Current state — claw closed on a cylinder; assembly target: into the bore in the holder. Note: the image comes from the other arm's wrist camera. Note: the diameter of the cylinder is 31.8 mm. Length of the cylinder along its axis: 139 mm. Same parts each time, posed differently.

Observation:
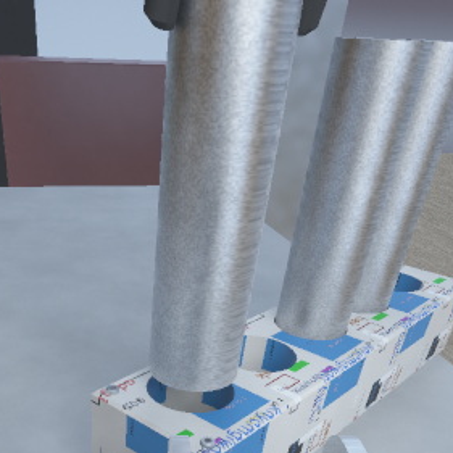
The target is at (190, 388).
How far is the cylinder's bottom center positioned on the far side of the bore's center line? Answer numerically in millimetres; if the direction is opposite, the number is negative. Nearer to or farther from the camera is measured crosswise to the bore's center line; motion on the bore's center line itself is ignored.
0.0
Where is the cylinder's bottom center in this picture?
(192, 368)
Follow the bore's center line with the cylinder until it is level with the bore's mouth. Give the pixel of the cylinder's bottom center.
(190, 388)

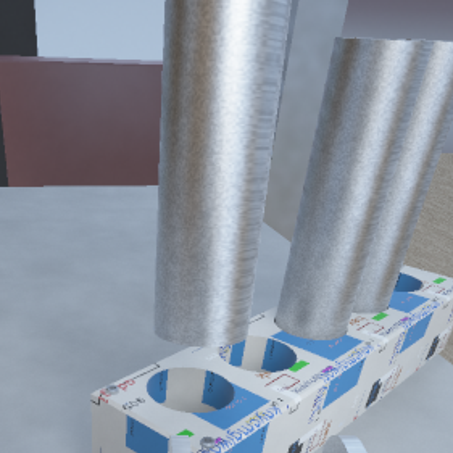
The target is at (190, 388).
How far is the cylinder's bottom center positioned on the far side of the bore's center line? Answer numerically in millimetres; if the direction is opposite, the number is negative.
-2.2
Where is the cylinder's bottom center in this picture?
(200, 331)
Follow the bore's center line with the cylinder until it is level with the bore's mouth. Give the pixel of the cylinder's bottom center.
(193, 392)

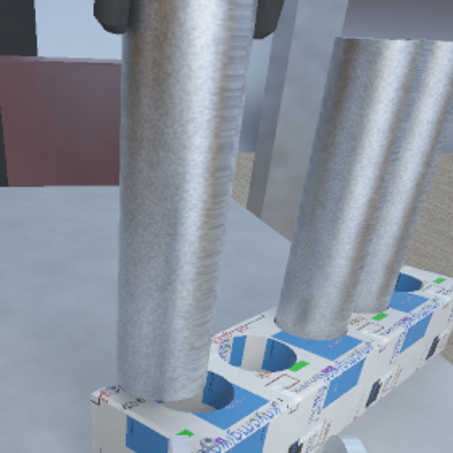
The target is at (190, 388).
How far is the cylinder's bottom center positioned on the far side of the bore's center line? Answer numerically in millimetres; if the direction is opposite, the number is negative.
-6.2
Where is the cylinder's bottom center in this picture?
(161, 377)
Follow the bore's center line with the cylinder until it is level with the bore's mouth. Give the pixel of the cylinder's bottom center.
(159, 394)

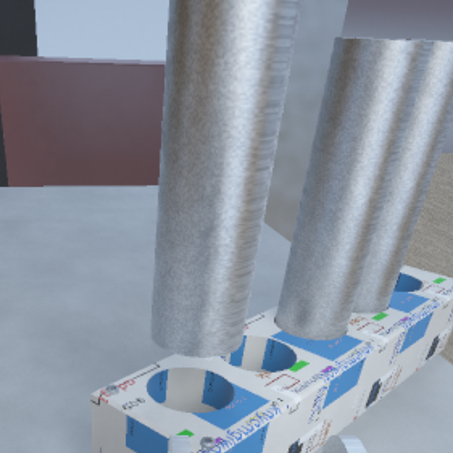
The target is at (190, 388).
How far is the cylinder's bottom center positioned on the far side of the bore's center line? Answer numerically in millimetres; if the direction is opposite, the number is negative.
0.3
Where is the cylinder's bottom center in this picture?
(196, 335)
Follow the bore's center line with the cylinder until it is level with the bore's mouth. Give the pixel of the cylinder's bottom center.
(190, 388)

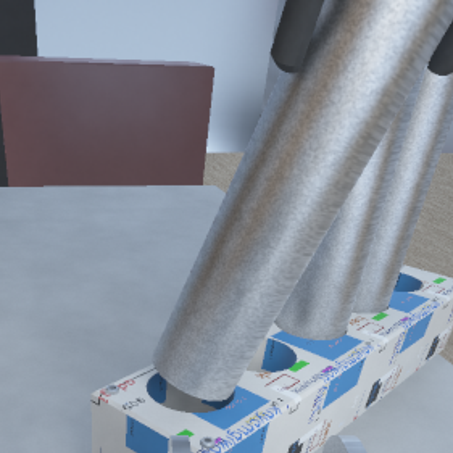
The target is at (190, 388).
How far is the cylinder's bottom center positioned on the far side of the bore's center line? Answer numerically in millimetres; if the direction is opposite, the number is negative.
-0.2
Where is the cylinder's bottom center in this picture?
(192, 373)
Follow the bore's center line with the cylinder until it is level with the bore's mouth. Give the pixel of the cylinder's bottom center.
(190, 389)

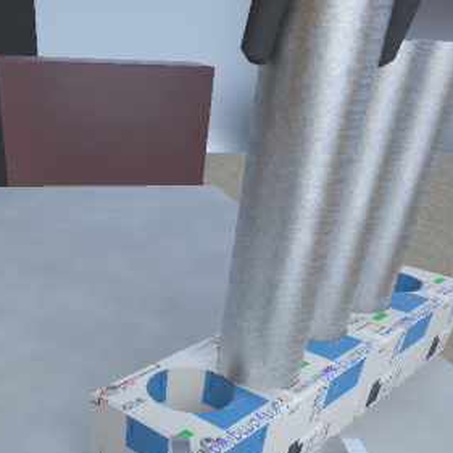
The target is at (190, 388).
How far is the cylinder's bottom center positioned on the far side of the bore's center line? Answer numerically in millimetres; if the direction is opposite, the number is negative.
18.9
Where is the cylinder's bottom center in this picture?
(257, 368)
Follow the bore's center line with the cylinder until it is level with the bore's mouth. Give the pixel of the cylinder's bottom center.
(256, 372)

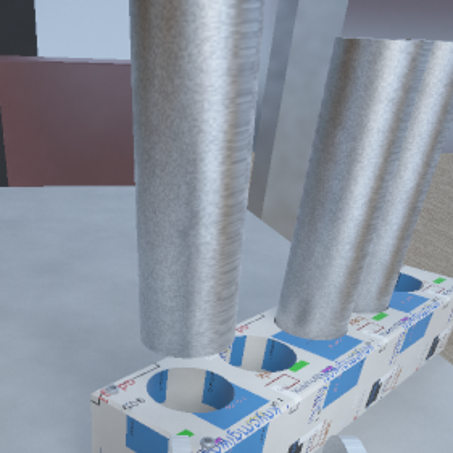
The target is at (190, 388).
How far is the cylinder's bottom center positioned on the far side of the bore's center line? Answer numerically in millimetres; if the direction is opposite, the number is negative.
-4.4
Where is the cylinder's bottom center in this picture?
(187, 334)
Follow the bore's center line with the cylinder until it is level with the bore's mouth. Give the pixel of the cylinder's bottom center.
(181, 394)

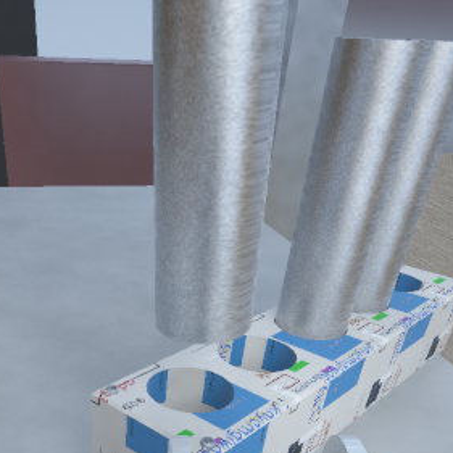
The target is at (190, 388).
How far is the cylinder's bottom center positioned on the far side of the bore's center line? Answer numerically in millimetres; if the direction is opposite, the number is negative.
-3.3
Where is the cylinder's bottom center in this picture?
(202, 321)
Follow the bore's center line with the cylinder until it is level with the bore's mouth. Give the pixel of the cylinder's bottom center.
(194, 393)
